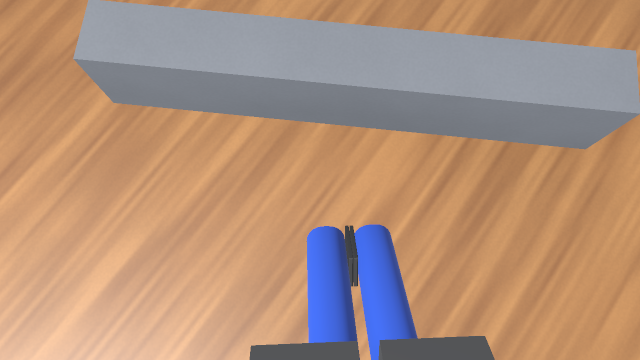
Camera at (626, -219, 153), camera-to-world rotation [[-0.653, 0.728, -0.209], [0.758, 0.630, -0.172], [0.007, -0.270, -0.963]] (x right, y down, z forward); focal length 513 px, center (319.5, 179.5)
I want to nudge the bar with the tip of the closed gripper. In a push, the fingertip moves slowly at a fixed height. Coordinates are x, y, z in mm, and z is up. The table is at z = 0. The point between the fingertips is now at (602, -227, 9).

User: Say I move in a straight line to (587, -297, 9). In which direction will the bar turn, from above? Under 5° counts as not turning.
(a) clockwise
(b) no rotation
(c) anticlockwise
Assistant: a

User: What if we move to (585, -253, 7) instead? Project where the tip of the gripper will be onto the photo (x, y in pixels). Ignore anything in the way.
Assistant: (317, 140)

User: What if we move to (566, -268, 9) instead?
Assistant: (323, 64)
